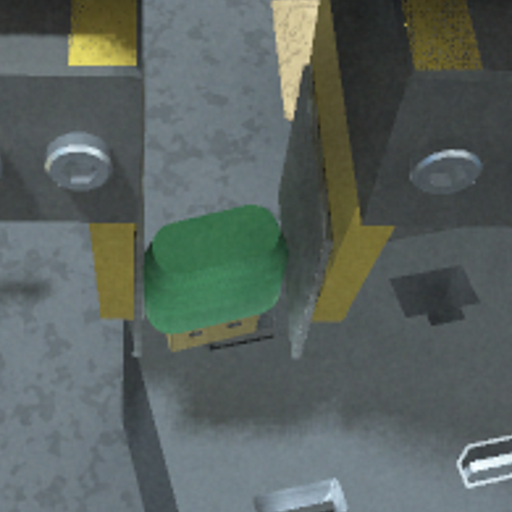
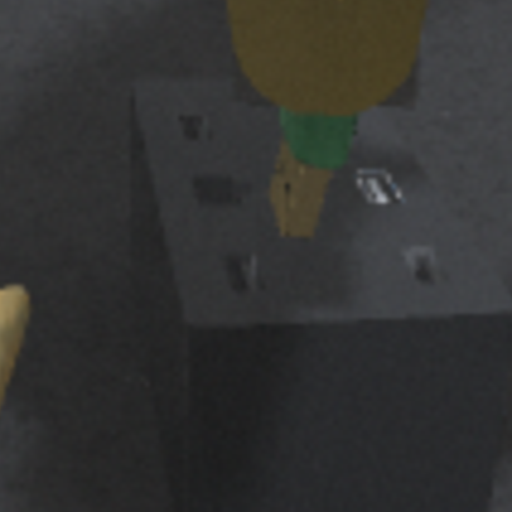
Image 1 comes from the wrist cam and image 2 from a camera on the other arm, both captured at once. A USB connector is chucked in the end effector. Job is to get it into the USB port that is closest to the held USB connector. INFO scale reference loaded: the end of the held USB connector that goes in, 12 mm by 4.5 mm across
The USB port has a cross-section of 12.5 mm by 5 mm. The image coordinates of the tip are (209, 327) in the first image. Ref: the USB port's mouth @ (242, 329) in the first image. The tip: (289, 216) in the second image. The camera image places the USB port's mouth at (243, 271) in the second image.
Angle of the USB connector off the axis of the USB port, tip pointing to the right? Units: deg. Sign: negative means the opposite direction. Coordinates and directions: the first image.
+1
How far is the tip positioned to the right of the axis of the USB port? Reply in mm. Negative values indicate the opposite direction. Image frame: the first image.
-4.7
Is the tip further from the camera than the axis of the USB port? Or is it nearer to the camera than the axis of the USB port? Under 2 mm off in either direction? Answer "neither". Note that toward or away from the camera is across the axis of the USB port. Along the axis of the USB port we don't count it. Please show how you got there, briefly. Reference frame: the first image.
The first image: tip at (209, 327), USB port at (242, 329)
The second image: tip at (289, 216), USB port at (243, 271)
Let g be the gap along the axis, d the offset away from the first image's camera, and s the offset to the right in the first image
s ≈ -4.7 mm
In the first image it looks -0.7 mm out along the axis: 0.5 g + 0.86 d + 0.03 s = -0.7
In the second image it looks 8.1 mm out along the axis: 0.9 g + 0.12 d + 0.43 s = 8.1
Solving: g = 12.3 mm, d = -7.8 mm
Answer: Nearer
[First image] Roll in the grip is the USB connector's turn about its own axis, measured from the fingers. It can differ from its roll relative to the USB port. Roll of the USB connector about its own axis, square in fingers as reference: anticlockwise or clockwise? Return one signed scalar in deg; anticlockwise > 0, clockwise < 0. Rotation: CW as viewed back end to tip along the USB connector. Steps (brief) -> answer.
Across its tip, its midline runs from (167, 337) to (251, 317)
Square in the fingers, that would run from (166, 327) to (253, 327)
So it's rolled about 14° anticlockwise
Answer: +14
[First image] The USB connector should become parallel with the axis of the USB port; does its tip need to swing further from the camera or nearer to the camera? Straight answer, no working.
Nearer
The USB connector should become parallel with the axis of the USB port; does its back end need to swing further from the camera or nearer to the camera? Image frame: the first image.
Further
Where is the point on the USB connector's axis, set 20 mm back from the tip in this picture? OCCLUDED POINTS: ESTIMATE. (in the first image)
(213, 274)
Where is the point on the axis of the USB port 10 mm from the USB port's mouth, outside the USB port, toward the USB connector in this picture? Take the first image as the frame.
(249, 294)
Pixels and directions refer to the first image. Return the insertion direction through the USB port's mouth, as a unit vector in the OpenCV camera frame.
[-0.02, 0.52, 0.86]
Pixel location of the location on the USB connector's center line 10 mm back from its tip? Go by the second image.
(306, 154)
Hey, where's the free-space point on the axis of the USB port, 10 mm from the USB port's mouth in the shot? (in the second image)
(245, 210)
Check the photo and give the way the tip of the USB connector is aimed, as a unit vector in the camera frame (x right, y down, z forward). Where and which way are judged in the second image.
[-0.25, 0.87, 0.42]
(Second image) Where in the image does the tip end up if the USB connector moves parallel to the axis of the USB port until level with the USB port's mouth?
(285, 293)
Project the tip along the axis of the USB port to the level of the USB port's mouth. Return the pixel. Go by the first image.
(203, 368)
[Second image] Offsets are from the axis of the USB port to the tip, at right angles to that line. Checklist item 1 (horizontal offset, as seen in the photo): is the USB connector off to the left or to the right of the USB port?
Right
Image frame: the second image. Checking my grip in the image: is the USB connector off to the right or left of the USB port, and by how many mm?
Right, 6.4 mm
